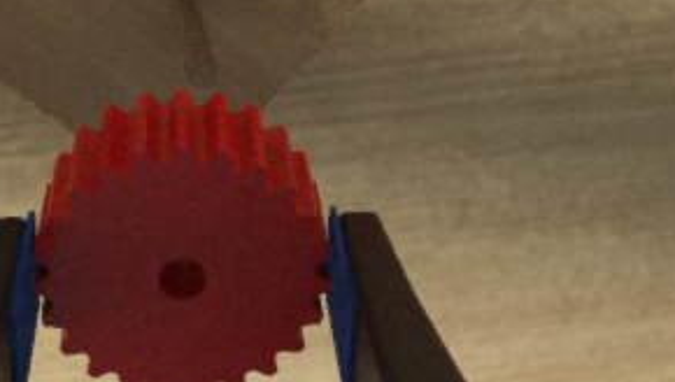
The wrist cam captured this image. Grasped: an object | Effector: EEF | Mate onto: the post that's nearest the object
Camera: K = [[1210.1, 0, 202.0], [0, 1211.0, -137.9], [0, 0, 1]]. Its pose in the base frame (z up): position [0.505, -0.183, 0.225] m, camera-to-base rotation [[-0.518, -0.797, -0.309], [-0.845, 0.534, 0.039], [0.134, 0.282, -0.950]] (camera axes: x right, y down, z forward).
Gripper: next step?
Tilt the object's back end 7° right, pivoting on its leading end. Move the object 7.8 mm right. Then guide it straight on.
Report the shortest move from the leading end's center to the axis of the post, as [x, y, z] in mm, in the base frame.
[-2.7, -7.3, 0.0]
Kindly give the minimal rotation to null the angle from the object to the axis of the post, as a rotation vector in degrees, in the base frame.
[6, -2, 0]
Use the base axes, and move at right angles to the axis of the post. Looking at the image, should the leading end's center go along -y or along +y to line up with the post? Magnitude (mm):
-y, 7.3 mm
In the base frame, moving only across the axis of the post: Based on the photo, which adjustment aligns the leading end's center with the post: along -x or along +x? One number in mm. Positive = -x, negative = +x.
2.7
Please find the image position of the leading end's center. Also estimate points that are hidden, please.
(181, 211)
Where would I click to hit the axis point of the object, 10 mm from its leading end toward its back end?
(182, 258)
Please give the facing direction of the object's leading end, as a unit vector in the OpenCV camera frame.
[-0.02, -0.31, 0.95]
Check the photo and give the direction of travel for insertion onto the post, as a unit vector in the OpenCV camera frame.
[-0.13, -0.28, 0.95]
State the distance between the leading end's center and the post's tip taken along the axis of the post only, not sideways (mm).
36.1 mm
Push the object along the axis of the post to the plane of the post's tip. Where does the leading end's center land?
(155, 86)
